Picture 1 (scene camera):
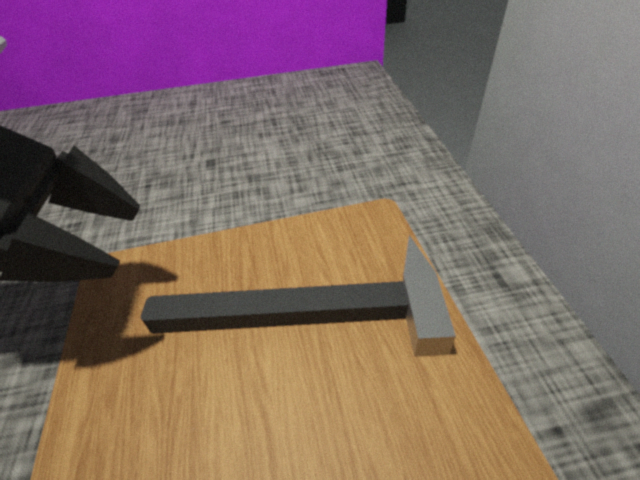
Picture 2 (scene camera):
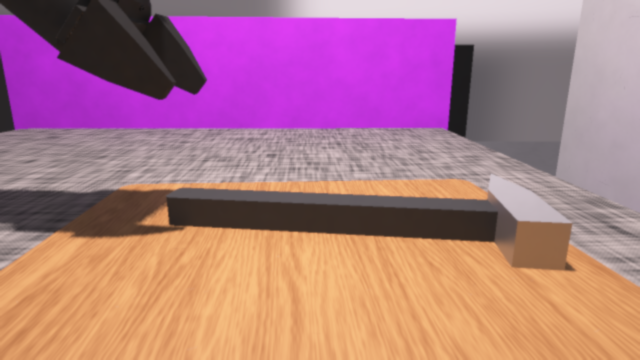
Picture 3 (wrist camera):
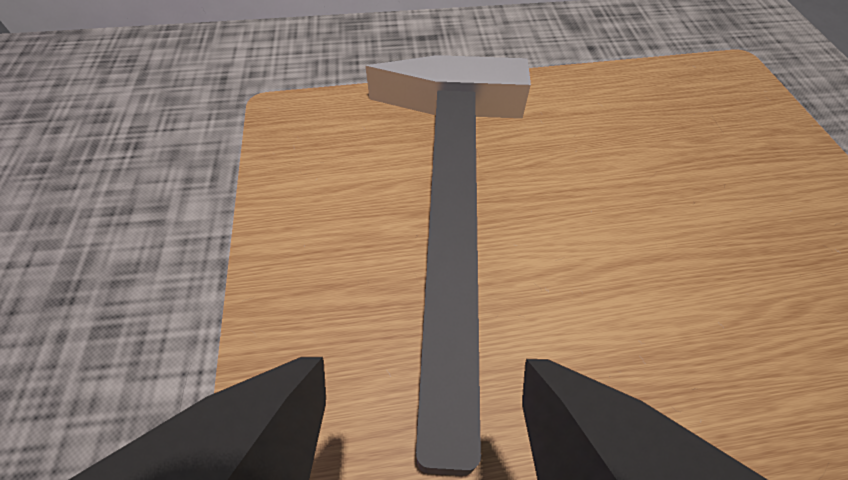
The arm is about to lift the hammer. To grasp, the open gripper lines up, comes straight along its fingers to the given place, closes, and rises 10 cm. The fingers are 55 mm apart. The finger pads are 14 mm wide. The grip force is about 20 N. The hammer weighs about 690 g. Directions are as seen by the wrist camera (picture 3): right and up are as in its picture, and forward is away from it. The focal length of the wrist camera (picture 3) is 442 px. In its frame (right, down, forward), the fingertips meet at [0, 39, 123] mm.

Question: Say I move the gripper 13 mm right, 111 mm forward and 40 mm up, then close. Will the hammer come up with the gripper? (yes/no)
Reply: no
